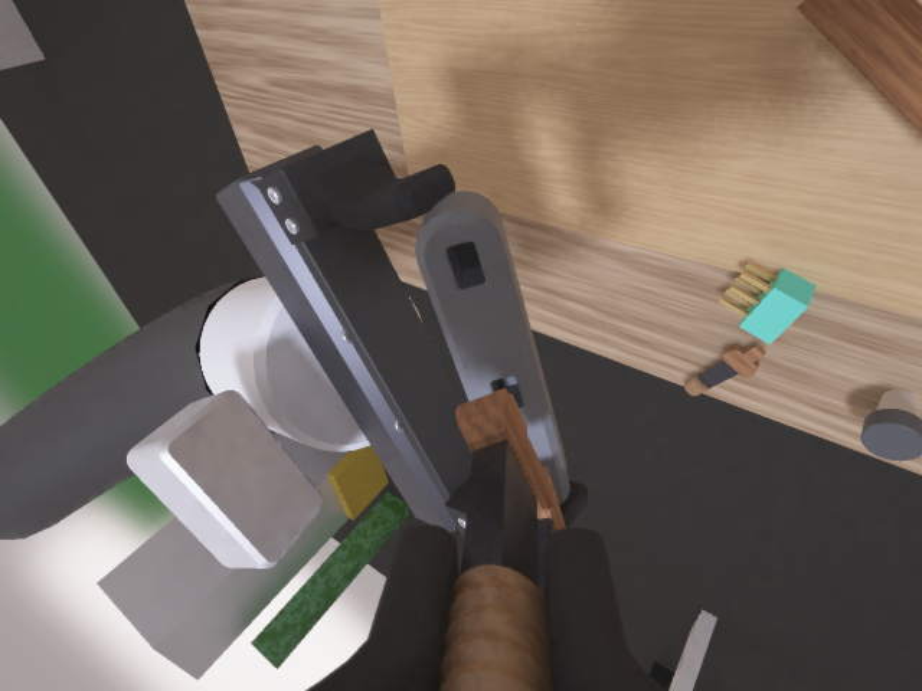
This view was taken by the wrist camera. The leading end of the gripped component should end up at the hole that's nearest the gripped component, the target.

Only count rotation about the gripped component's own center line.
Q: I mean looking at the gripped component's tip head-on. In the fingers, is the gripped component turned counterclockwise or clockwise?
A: Clockwise

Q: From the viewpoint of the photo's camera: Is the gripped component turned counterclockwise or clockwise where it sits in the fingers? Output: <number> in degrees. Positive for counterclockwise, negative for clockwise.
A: +22
